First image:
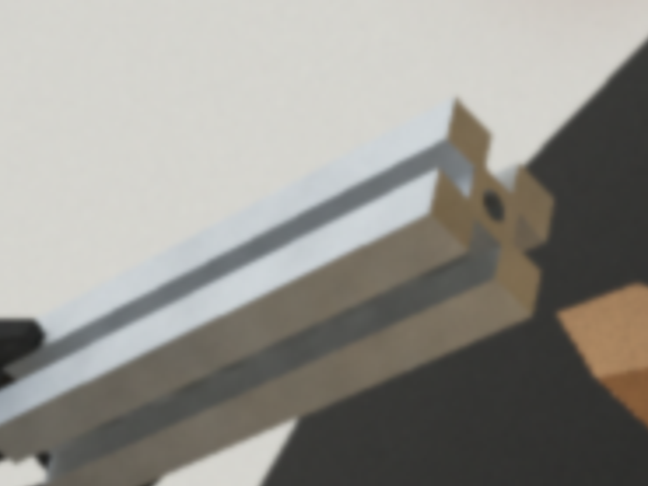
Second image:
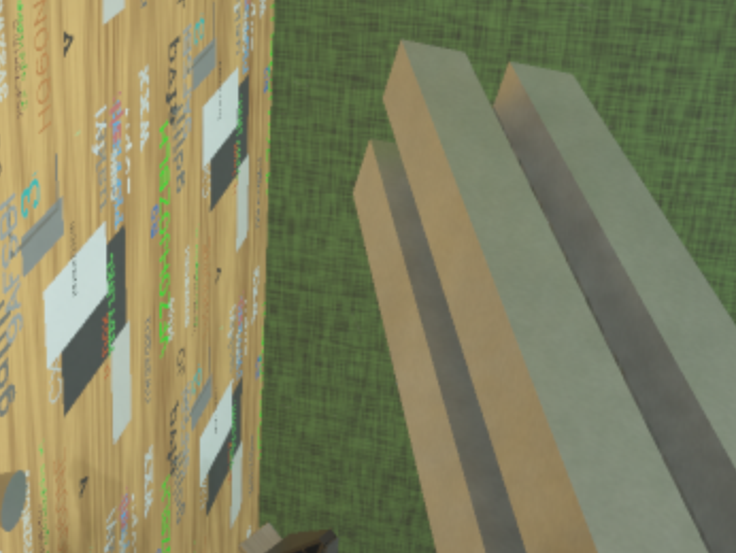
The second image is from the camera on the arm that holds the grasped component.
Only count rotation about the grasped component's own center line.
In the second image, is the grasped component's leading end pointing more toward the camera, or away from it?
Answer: away

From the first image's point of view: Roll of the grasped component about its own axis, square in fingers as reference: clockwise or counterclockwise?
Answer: counterclockwise

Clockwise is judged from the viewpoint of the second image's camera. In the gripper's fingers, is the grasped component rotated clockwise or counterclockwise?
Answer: clockwise

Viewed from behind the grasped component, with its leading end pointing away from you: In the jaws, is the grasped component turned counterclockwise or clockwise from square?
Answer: clockwise
